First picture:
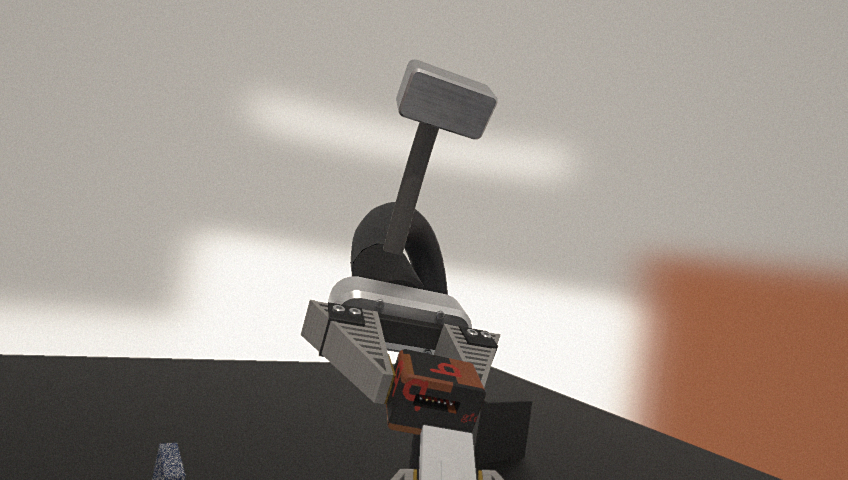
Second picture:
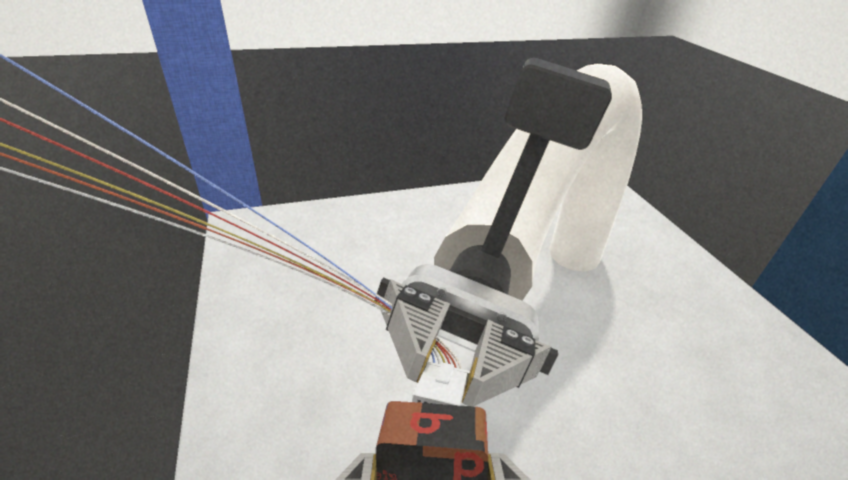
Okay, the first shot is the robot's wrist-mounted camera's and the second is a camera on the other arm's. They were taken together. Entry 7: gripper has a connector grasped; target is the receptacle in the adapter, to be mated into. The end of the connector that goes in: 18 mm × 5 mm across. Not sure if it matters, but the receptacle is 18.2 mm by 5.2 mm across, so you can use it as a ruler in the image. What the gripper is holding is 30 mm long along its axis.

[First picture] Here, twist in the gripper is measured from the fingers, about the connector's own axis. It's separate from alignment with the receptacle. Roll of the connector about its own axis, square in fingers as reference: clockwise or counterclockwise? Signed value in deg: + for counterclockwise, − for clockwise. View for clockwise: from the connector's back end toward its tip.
-12

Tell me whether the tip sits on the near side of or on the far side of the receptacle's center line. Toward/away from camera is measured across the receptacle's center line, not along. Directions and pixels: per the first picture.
far side

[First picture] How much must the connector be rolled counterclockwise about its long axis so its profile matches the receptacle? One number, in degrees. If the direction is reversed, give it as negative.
-6

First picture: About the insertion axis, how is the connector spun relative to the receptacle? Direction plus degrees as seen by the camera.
CCW 6°

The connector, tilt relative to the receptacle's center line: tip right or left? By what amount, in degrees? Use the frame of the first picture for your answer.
right, 11°

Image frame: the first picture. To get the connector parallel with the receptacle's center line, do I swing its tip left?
yes

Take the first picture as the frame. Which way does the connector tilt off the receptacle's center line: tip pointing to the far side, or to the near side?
near side
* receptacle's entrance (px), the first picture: x=436, y=403
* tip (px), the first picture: x=446, y=433
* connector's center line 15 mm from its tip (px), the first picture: x=447, y=470
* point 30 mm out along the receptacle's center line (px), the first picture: x=452, y=461
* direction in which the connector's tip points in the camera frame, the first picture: [0.04, -0.41, 0.91]
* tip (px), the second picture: x=435, y=405
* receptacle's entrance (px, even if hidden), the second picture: x=439, y=425
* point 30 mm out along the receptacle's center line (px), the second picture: x=443, y=371
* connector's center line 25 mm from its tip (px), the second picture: x=445, y=376
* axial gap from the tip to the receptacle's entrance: 13 mm
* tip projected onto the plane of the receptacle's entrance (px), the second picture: x=432, y=431
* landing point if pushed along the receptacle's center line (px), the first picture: x=440, y=410

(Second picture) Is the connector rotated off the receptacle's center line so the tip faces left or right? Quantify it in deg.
left, 7°

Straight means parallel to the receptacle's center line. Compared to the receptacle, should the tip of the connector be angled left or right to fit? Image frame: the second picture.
Right.
